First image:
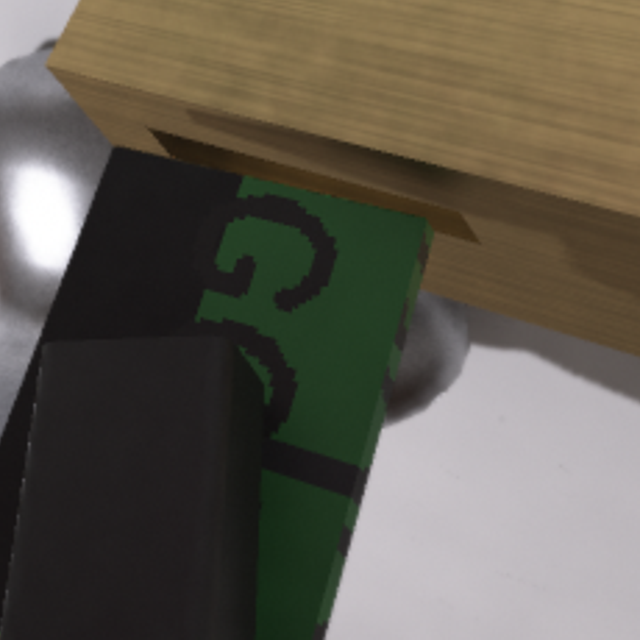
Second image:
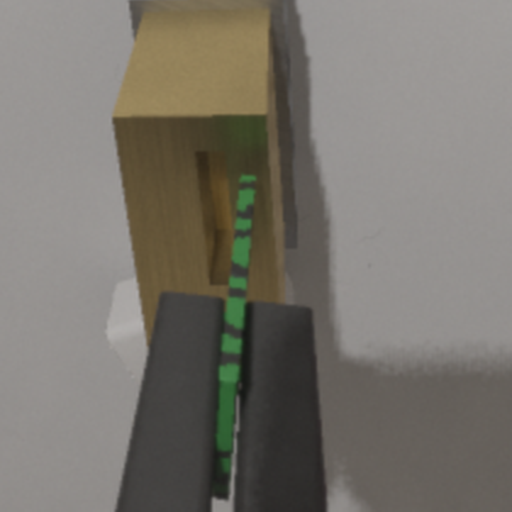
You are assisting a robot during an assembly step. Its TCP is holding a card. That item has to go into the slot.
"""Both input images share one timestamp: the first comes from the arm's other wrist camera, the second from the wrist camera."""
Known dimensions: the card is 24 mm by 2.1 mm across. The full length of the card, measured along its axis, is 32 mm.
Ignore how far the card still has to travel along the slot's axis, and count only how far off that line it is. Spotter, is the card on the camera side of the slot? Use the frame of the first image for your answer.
Yes
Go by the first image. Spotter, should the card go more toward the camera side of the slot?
No
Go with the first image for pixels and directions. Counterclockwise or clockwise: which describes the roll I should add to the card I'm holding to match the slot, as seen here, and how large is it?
Counterclockwise, 7°.
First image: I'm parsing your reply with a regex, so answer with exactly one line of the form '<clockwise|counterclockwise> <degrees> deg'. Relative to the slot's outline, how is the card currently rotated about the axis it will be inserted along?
clockwise 7 deg
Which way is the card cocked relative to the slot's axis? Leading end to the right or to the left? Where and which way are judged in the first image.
Left
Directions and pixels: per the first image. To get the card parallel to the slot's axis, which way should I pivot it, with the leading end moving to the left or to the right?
Right
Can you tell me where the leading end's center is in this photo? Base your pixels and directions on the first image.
(267, 184)
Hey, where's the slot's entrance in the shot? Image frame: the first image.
(304, 182)
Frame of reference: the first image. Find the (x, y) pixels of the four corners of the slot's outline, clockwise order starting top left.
(146, 127), (460, 212), (481, 244), (171, 157)
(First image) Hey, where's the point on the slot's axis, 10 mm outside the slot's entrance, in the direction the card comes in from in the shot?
(249, 311)
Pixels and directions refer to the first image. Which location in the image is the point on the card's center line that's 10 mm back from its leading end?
(221, 323)
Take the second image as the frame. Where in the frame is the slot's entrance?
(217, 220)
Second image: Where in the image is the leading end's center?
(244, 233)
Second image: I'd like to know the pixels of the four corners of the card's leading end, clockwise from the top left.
(241, 173), (255, 175), (247, 288), (234, 286)
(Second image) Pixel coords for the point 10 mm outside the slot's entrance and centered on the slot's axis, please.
(212, 269)
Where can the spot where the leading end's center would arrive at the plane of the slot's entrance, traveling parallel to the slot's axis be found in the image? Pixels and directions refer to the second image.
(245, 221)
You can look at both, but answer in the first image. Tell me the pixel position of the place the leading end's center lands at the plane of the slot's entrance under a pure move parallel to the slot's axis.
(282, 151)
